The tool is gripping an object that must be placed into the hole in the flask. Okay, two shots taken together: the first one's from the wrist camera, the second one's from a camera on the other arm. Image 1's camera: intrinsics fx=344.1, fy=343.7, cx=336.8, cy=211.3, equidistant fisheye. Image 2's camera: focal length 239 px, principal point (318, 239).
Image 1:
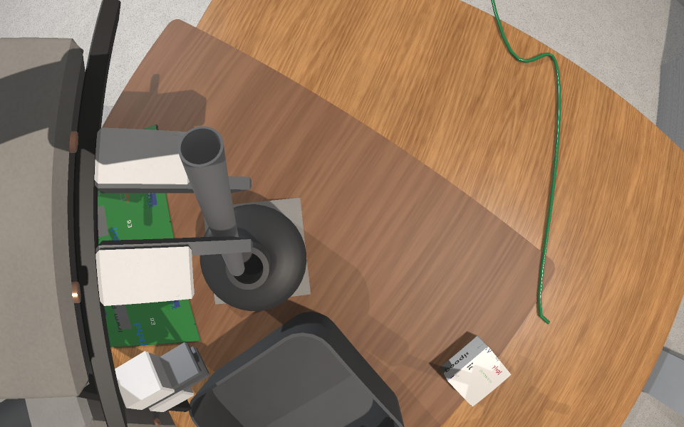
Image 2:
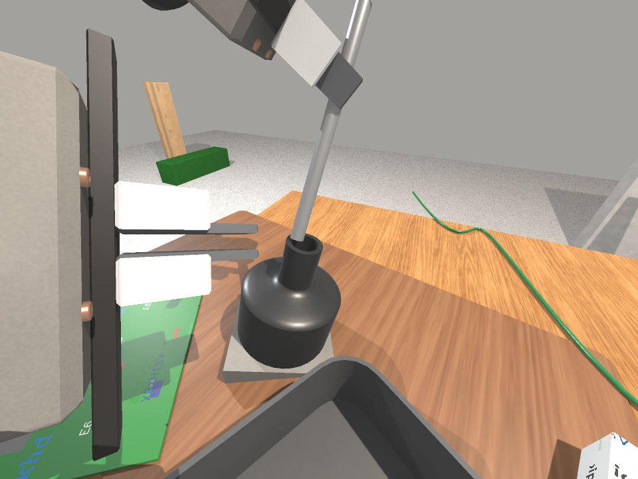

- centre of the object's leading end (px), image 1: (236, 268)
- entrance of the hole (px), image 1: (247, 268)
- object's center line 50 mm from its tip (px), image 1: (229, 247)
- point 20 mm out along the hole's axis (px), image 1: (243, 274)
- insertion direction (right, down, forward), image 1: [-0.17, 0.01, 0.99]
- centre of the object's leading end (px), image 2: (296, 238)
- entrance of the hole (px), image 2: (304, 243)
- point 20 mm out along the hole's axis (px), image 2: (311, 215)
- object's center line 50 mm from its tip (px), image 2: (319, 160)
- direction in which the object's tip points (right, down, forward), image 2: [-0.29, 0.93, 0.21]
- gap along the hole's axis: 2 mm
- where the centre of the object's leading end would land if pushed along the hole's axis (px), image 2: (296, 240)
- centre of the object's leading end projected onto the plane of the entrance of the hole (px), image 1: (237, 267)
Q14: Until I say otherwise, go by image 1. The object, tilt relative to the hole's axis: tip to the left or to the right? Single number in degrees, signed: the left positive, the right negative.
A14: 4
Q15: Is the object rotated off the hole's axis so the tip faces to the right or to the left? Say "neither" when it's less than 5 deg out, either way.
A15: neither
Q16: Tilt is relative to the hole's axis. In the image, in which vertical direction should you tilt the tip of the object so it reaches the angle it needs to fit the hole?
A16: Up
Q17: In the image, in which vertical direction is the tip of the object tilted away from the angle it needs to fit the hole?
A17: Down
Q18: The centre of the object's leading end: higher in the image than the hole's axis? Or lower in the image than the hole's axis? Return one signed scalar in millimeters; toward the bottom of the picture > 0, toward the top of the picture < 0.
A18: 0
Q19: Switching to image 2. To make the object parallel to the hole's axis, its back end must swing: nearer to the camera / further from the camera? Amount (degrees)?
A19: nearer, 19 deg
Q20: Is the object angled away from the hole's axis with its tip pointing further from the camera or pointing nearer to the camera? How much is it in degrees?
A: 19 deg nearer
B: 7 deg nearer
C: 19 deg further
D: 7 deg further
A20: A
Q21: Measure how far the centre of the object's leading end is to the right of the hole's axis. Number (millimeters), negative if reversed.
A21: -6
